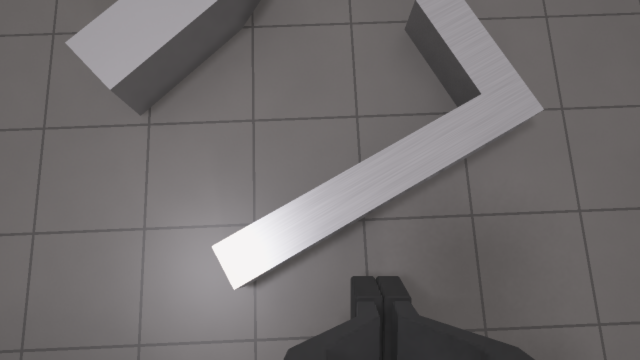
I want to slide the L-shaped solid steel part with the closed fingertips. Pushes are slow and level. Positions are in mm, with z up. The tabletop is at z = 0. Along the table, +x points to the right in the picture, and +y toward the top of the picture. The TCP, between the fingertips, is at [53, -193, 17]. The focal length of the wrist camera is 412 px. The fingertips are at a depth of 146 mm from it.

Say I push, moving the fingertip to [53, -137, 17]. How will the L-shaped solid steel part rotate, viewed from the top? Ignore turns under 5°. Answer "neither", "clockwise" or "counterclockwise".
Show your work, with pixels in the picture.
The push goes from [374, 309] to [369, 158].
In the picture, it goes mostly up.
The center of mass is at [400, 145]. Projected to the push's height, it's at [404, 140].
The push's line passes left of the center of mass.
Pushing up, left of the center of mass, turns it clockwise.
Answer: clockwise

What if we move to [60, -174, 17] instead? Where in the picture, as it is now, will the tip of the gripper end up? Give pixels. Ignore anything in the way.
[391, 254]

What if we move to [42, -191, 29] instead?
[345, 306]

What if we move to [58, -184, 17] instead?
[387, 283]

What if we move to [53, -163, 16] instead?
[372, 227]
